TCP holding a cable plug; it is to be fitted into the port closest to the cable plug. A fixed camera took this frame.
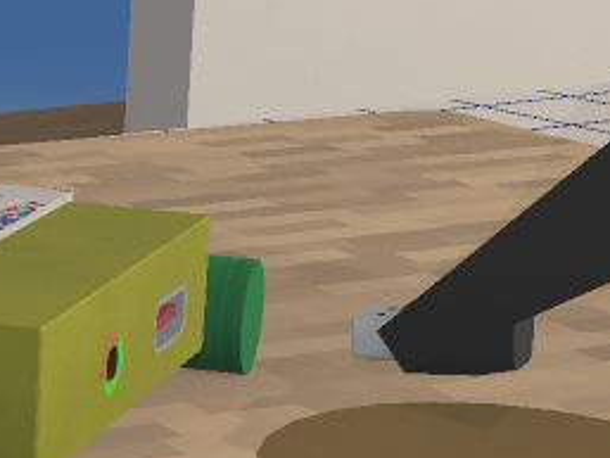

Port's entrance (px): (169, 319)
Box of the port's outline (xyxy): [155, 290, 184, 348]
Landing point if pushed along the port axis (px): (172, 310)
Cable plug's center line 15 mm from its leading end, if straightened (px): (453, 343)
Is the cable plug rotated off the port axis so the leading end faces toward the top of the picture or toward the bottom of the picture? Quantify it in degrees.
Down, 6°
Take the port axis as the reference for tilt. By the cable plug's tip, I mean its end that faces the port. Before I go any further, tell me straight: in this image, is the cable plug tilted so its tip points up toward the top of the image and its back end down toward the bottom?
No
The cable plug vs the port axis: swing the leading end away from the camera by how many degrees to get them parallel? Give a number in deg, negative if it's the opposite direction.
-3
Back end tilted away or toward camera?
toward
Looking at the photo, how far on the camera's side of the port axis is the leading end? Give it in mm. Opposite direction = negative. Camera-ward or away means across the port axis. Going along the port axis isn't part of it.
-1.2
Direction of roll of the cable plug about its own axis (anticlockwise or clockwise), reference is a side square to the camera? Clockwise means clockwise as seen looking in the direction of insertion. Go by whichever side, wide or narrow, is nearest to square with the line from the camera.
Anticlockwise
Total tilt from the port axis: 6°
